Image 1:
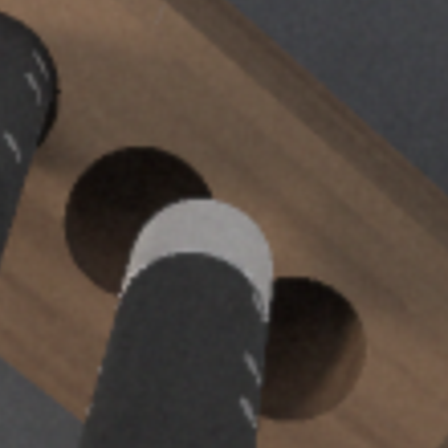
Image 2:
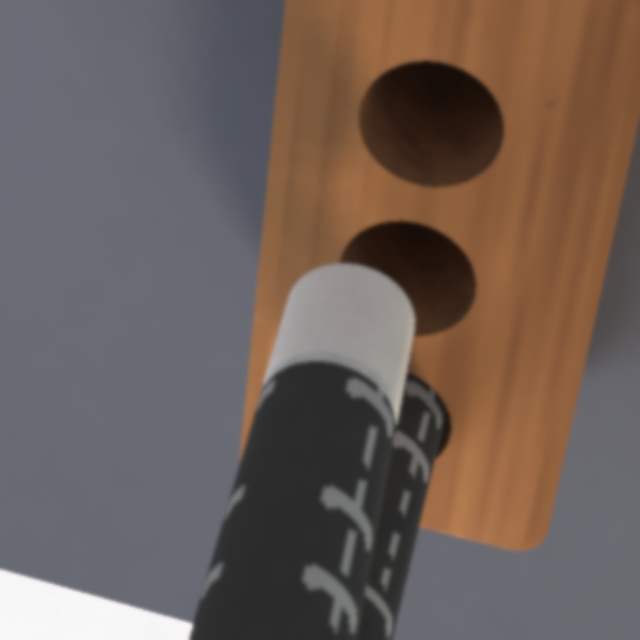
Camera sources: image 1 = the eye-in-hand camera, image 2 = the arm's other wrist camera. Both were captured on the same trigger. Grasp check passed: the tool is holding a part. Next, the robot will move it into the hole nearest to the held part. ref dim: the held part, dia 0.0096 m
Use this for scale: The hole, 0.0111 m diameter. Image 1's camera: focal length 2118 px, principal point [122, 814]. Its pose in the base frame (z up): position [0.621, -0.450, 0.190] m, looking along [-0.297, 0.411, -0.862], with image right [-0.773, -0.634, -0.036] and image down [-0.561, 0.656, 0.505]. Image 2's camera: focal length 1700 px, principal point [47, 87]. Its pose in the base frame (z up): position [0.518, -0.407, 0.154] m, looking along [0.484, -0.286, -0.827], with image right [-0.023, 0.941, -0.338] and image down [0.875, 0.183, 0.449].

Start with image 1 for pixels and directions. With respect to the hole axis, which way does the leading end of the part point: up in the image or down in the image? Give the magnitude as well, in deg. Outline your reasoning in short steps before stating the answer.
Leading end at [202, 265]
30 mm back along its center line: [171, 429]
If it were straight, that would be at [200, 417]
The difference has a component of 12.5 px down in the image
At about 17.13 px/mm, that's 12.5 / 17.13 = 0.7 mm
Its tail end leans asin(0.7 / 30) = 1° that way, so its leading end points up in the image
So: 1° up

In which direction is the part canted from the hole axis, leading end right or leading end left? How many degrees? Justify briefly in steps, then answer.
Leading end at [202, 265]
30 mm back along its center line: [171, 429]
If it were straight, that would be at [200, 417]
The difference has a component of 28.4 px left
At about 17.93 px/mm, that's 28.4 / 17.93 = 1.6 mm
Its tail end leans asin(1.6 / 30) = 3° that way, so its leading end points right
So: 3° right
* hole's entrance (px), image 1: [140, 224]
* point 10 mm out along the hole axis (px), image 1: [136, 263]
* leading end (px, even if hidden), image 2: [352, 308]
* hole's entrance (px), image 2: [406, 279]
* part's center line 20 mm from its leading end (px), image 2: [309, 486]
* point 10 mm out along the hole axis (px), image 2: [385, 350]
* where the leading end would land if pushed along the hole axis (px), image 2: [376, 236]
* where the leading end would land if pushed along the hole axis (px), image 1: [202, 224]
